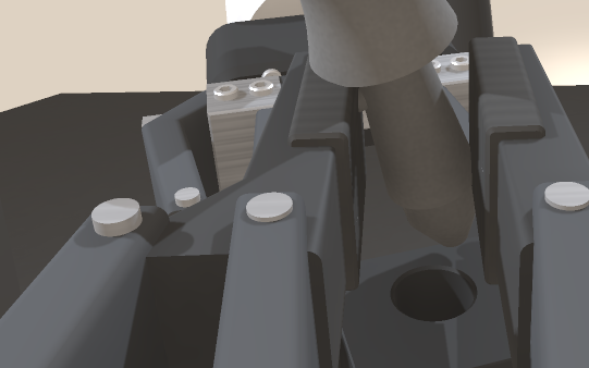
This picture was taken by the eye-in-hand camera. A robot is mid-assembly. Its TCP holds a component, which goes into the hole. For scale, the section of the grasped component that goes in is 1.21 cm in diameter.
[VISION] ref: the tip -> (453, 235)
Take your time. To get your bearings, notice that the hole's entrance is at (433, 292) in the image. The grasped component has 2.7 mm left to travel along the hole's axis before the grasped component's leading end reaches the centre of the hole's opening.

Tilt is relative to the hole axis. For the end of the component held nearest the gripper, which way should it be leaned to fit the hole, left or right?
right
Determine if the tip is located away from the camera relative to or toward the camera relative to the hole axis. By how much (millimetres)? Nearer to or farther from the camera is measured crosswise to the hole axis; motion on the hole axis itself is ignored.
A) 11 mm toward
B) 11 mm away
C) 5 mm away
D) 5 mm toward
B
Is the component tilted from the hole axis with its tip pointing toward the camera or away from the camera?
Away
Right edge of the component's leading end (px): (468, 232)
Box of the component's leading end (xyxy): [438, 224, 468, 247]
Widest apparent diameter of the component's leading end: 30 px
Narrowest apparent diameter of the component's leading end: 21 px
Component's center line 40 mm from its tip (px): (382, 39)
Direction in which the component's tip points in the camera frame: [0.26, 0.77, 0.58]
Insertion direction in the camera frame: [0.03, 0.89, 0.45]
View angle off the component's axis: 46 degrees
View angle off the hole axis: 51 degrees
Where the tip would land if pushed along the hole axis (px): (453, 249)
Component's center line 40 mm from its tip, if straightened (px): (449, 9)
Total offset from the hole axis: 12 mm
